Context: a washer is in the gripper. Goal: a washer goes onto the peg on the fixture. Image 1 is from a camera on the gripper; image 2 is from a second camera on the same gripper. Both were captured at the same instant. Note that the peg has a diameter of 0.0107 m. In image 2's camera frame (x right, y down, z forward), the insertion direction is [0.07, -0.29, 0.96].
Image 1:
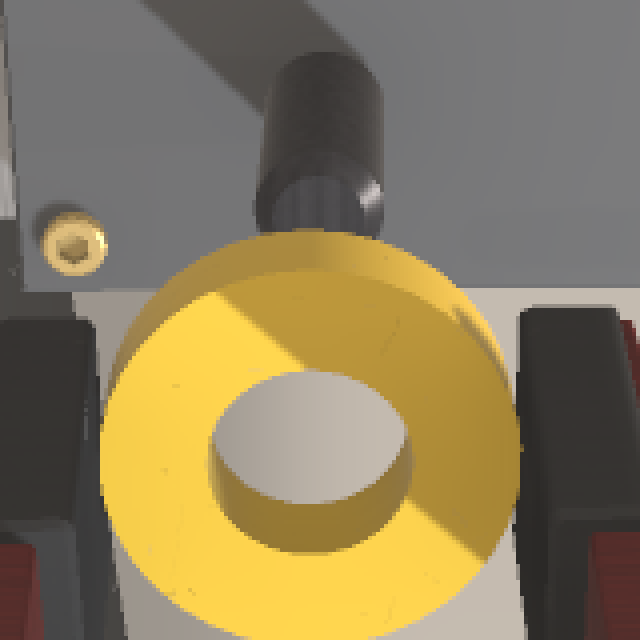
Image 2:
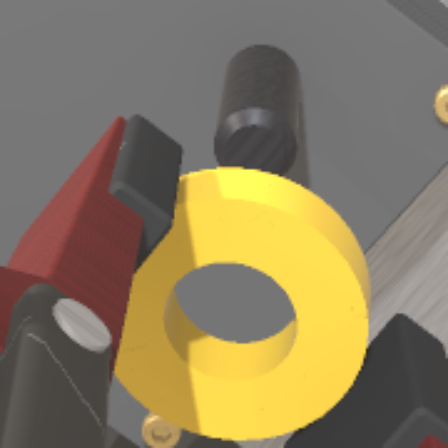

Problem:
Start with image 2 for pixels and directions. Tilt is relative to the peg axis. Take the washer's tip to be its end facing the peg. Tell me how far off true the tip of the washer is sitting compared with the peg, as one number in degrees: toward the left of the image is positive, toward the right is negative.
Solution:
-3°
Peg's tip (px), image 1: (318, 218)
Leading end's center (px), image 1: (308, 416)
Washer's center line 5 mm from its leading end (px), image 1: (309, 449)
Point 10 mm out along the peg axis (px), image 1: (315, 273)
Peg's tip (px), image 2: (254, 152)
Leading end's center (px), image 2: (237, 286)
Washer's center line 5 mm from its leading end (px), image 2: (232, 311)
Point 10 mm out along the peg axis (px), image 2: (250, 188)
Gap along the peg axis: 32.8 mm
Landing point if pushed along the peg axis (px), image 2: (252, 153)
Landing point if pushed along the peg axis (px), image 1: (319, 214)
